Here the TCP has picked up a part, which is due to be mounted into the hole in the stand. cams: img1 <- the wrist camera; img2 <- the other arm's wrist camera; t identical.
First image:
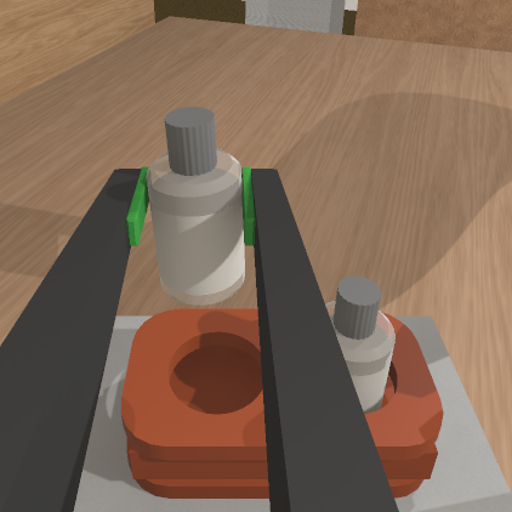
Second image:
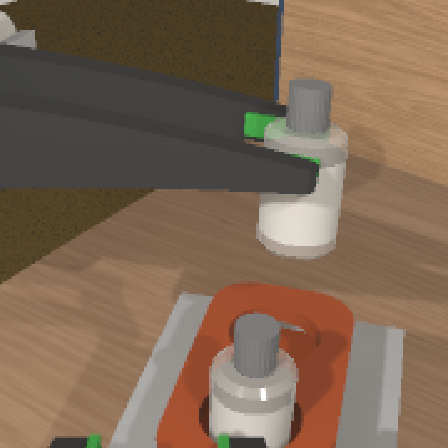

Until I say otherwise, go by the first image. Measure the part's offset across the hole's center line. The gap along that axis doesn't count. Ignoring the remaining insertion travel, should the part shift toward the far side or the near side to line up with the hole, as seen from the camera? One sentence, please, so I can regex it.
It should shift toward the near side.
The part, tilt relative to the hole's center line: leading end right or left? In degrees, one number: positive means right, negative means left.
3
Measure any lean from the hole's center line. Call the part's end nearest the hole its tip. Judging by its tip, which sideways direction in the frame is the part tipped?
Right
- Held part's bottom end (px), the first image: (203, 280)
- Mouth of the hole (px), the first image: (217, 369)
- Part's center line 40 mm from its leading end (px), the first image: (191, 147)
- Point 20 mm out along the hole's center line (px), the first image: (216, 319)
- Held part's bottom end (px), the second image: (296, 244)
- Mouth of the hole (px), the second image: (274, 333)
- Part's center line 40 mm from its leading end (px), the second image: (308, 111)
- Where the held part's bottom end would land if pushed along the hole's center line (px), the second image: (287, 328)
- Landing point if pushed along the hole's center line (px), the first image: (205, 360)
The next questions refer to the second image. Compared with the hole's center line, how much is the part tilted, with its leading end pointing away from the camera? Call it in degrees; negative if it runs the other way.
-2
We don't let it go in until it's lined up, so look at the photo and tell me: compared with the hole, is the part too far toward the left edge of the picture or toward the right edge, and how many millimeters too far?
Toward the right edge, 3.8 mm
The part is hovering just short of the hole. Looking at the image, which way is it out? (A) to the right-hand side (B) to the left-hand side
A
